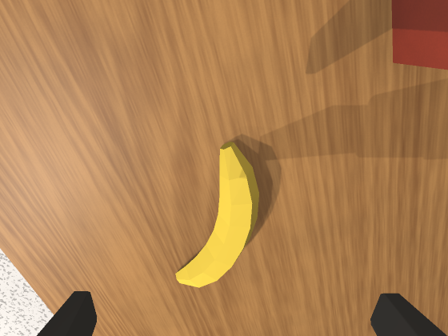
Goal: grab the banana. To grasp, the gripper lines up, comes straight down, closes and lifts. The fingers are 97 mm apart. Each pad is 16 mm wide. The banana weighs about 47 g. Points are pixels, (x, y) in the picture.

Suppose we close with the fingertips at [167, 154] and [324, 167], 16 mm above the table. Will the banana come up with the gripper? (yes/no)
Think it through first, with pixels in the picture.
Way in: clear.
The fingers overlap it by 2 mm from their tips.
They meet a corner or a slope.
That's too steep for friction to hold.
Answer: no
